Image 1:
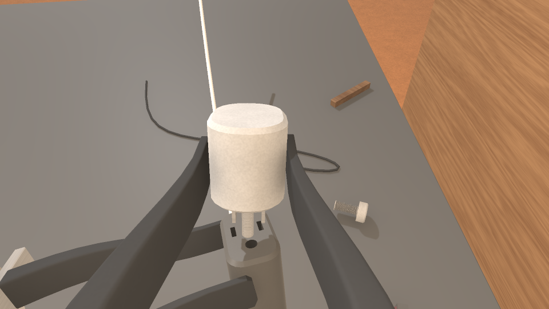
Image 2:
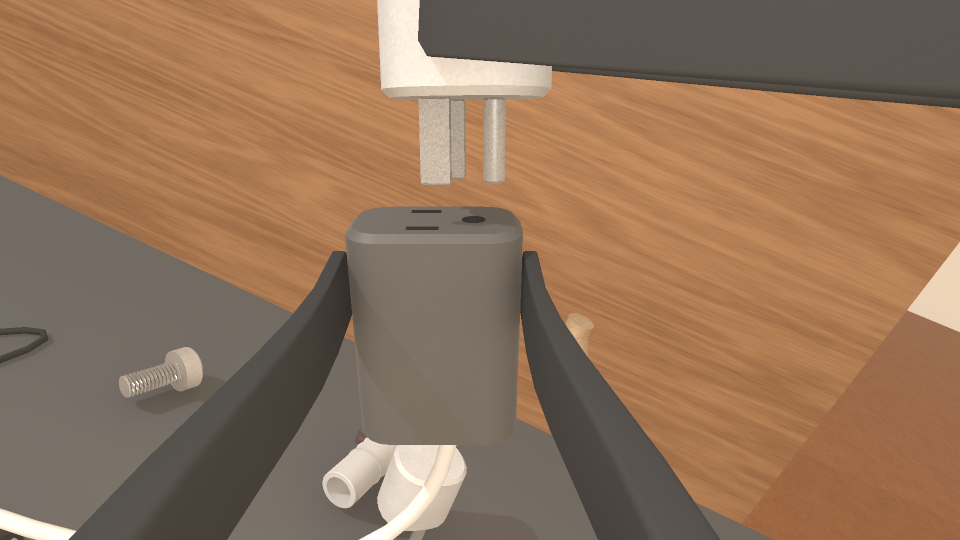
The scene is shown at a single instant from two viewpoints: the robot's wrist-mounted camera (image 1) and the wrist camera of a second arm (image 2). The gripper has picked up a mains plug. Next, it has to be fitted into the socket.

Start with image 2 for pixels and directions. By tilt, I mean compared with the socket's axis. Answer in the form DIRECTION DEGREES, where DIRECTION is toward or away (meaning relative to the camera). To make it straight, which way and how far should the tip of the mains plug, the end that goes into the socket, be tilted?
away 7.1
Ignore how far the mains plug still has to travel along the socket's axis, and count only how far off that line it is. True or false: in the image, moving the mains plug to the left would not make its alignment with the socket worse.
True
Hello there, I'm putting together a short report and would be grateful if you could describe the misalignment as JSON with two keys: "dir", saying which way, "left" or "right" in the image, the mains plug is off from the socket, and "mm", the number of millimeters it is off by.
{"dir": "right", "mm": 4}
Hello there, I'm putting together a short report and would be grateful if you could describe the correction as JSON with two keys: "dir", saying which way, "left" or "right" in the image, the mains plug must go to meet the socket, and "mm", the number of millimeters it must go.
{"dir": "left", "mm": 4}
